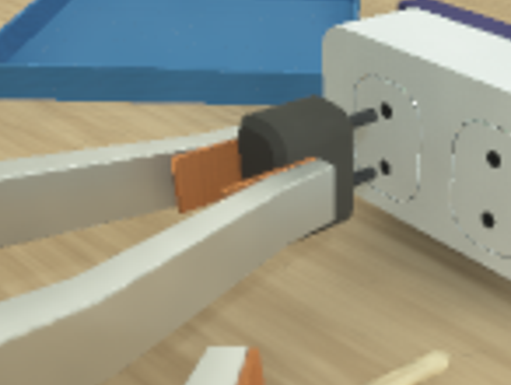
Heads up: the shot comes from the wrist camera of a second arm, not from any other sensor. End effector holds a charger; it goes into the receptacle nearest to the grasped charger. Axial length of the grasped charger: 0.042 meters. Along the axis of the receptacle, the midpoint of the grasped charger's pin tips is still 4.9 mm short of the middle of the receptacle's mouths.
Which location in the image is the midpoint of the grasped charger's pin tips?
x=373, y=144
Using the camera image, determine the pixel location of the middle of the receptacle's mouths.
x=385, y=139
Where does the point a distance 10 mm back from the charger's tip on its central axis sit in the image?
x=348, y=152
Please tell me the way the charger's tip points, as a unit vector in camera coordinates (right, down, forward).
[0.69, -0.37, 0.62]
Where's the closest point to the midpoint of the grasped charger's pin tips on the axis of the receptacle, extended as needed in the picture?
x=373, y=144
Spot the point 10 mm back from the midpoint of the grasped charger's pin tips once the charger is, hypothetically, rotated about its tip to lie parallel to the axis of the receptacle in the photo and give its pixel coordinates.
x=348, y=152
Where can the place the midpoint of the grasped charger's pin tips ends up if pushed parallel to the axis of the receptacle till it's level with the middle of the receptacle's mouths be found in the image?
x=385, y=139
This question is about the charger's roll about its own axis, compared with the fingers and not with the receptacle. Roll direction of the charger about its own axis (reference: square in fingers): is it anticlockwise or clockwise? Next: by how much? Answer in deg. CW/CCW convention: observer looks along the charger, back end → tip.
0 degrees
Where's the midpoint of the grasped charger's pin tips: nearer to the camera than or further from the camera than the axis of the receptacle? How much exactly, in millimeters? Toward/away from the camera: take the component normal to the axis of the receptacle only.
0.0 mm
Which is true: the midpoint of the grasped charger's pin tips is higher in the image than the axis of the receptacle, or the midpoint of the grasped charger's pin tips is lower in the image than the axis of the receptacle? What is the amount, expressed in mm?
0.0 mm
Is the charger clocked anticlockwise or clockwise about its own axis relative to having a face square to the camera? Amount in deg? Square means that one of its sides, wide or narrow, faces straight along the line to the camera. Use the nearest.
31 degrees clockwise
